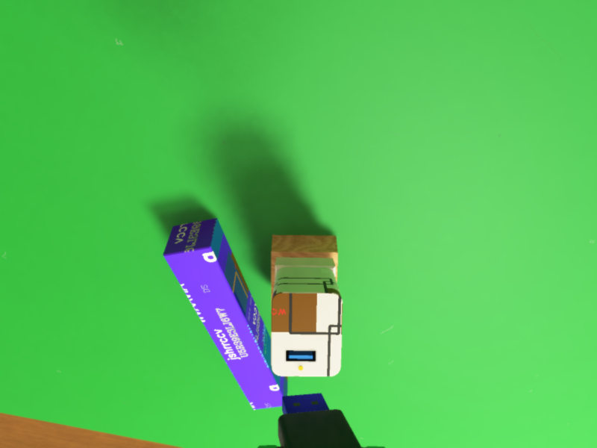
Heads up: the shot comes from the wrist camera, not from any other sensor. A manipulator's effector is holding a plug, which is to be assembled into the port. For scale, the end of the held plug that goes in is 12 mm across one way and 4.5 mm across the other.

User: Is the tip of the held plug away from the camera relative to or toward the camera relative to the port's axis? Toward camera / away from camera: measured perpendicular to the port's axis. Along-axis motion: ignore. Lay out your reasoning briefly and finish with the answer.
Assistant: Leading end at x=301, y=401, port at x=300, y=355
Gap along the axis ≈ 46.1 mm
Pushed straight in, it lands at x=300, y=335
Its miss has a component of 20.2 px toward the camera
Scale that way ≈ 2.33 px/mm
Offset = 20.2 / 2.33 = 8.7 mm
So: Toward
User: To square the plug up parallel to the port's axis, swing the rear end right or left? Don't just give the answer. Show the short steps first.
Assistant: Leading end at x=301, y=401
20 mm back along its center line: x=317, y=440
If it were straight, that would be at x=302, y=446
The difference has a component of 14.3 px right
At about 3.97 px/mm, that's 14.3 / 3.97 = 3.6 mm
Its rear end leans asin(3.6 / 20) = 10° that way, so its leading end points left
So: Left
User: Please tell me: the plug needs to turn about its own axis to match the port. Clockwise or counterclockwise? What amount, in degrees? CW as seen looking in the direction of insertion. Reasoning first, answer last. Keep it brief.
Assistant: Across its leading end, its midline runs from x=281, y=403 to x=321, y=399
Matched to the port, that would run from x=281, y=403 to x=321, y=399
So it's rolled about 0°
So: 0°
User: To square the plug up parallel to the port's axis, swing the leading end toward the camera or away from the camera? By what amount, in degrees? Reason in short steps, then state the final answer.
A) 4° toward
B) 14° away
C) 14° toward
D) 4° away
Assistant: Leading end at x=301, y=401
20 mm back along its center line: x=317, y=440
If it were straight, that would be at x=302, y=446
The difference has a component of 5.1 px toward the camera
At about 3.58 px/mm, that's 5.1 / 3.58 = 1.4 mm
Its rear end leans asin(1.4 / 20) = 4° that way, so its leading end points away from the camera
So: A
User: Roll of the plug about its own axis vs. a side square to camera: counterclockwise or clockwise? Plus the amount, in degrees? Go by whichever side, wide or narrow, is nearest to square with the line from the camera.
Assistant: Clockwise, 21°
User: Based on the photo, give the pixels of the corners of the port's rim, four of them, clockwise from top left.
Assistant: x=285, y=350, x=316, y=350, x=315, y=361, x=285, y=361
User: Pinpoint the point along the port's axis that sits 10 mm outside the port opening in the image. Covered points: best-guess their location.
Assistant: x=301, y=368
